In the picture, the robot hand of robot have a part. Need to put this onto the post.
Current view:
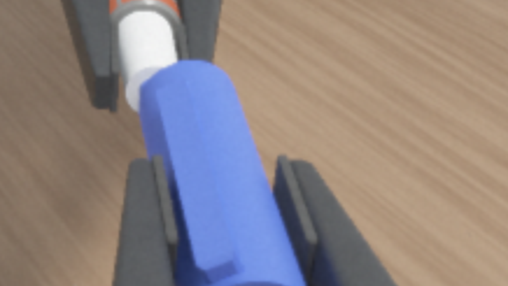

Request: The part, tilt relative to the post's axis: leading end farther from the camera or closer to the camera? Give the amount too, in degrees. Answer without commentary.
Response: 0 deg
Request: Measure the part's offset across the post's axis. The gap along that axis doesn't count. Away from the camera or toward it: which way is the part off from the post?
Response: toward
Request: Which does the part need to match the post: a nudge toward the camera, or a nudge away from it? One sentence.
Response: It needs a nudge away from the camera.
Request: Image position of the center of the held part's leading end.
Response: [186, 102]
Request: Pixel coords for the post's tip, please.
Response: [162, 132]
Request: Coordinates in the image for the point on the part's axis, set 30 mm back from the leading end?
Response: [228, 251]
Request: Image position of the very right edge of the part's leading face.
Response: [235, 91]
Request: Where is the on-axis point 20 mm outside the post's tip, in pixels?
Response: [182, 226]
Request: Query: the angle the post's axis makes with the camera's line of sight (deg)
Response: 31 deg
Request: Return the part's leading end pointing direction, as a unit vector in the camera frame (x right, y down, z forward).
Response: [-0.04, -0.52, 0.85]
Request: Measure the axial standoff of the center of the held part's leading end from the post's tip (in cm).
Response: 0.2 cm
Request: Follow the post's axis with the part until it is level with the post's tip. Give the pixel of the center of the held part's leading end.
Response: [185, 96]
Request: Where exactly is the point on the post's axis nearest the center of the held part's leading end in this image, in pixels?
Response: [164, 139]
